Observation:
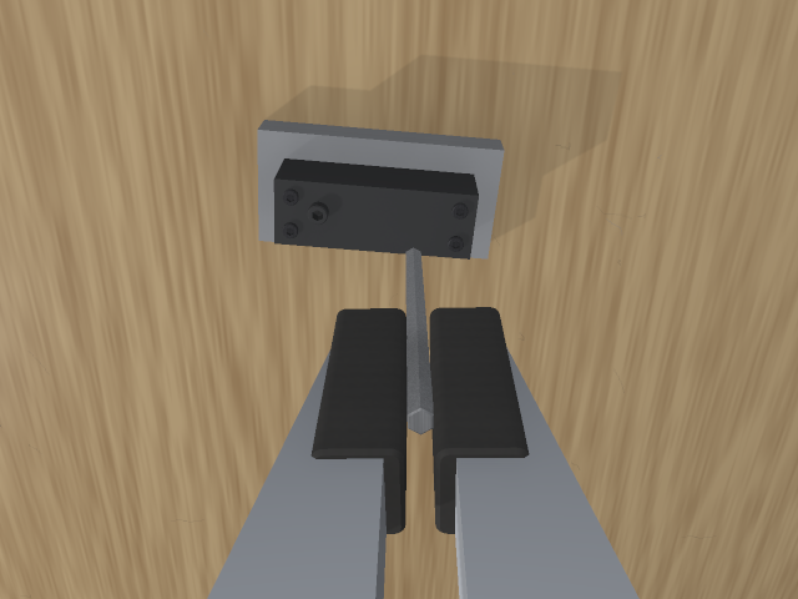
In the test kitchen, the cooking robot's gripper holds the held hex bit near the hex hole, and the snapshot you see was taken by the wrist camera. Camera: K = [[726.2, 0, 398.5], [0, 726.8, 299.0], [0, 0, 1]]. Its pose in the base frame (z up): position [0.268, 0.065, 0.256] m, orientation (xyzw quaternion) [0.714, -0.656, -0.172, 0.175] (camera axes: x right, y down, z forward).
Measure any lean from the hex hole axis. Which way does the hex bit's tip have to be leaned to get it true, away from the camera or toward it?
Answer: Toward

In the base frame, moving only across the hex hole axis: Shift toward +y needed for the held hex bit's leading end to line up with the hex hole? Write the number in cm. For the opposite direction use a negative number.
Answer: 2.8

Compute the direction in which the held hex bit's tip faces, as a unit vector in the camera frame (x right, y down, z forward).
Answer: [0.01, -0.35, 0.94]

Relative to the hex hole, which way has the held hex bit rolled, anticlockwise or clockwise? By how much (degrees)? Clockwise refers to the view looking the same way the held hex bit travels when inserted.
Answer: Hard to tell from this view: somewhere between 13° clockwise and 16° anticlockwise. I'd look again from closer, or from another side.

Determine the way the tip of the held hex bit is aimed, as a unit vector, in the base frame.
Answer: [-0.14, 0.00, -0.99]

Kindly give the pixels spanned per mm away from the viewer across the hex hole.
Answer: 2.9

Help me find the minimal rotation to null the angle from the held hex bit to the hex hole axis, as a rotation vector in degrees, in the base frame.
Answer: [0, -8, 0]

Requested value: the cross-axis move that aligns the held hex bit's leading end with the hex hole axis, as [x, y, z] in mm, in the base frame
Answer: [-27.9, 28.3, 0.0]

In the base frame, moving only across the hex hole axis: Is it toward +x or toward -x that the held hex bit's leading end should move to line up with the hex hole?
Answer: -x

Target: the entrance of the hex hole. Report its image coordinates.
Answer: [317, 215]

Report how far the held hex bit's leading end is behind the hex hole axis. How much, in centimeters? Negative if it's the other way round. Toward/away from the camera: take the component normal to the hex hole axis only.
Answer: -3.1

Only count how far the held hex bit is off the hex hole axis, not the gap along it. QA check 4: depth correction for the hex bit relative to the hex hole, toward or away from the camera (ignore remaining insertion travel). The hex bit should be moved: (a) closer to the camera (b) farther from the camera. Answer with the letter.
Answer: b

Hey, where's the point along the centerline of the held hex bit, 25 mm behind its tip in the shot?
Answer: [415, 298]

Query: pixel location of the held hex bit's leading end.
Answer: [413, 255]

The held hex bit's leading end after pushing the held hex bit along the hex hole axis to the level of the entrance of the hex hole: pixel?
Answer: [413, 137]
